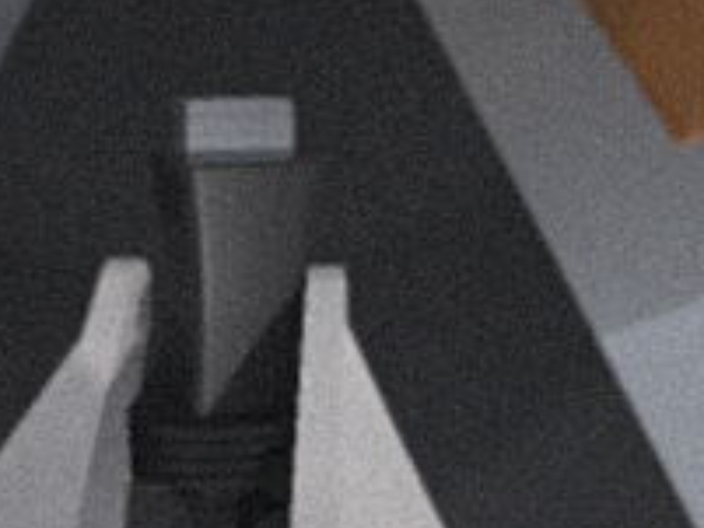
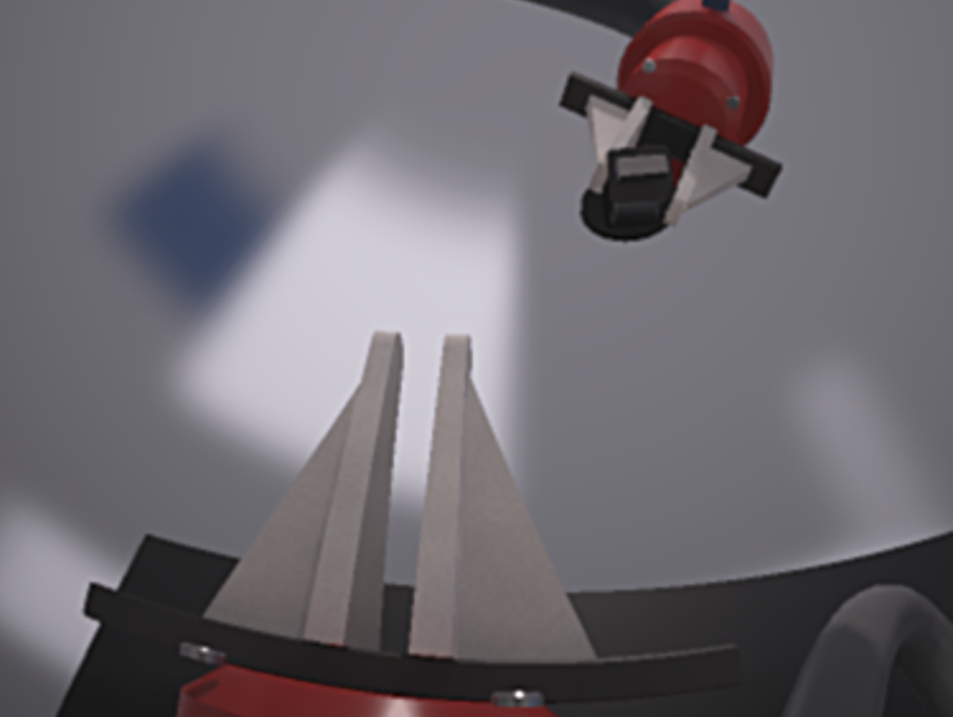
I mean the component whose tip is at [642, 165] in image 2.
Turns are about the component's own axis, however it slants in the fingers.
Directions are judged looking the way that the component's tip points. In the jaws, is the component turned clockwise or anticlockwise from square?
Clockwise

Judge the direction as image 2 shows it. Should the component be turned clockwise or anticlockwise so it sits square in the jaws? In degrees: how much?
Clockwise, 31°

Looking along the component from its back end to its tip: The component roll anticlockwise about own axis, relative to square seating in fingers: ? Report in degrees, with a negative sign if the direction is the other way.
-31

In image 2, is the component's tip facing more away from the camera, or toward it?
Toward
